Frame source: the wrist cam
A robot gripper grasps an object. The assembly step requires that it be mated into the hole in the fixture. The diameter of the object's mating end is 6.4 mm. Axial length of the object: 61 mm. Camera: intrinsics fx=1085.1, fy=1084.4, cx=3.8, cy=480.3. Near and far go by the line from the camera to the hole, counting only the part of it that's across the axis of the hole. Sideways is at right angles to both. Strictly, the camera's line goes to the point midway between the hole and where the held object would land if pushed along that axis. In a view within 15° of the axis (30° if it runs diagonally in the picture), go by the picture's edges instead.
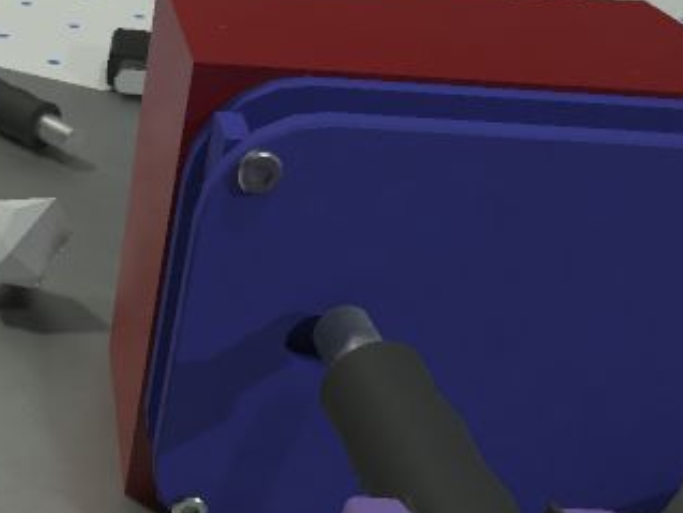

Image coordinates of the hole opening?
(316, 342)
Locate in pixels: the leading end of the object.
(340, 329)
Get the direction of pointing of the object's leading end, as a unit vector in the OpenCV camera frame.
[-0.06, -0.63, 0.77]
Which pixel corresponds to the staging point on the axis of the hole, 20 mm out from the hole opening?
(356, 443)
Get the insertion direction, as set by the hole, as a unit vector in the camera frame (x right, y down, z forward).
[0.02, -0.62, 0.78]
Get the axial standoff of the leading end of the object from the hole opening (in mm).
4 mm
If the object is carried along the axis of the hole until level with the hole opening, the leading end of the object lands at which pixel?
(333, 312)
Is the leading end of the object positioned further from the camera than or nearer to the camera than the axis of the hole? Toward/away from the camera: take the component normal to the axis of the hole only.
Nearer
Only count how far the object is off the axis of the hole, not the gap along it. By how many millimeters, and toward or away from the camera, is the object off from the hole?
3 mm toward the camera.
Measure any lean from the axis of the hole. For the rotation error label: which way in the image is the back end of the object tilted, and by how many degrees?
Right, 3°
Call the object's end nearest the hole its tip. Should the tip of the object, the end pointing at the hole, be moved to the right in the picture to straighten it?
Yes
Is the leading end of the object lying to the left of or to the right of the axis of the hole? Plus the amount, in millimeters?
Right, 3 mm
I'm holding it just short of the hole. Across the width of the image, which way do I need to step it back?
To the left.
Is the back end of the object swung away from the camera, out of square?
Yes
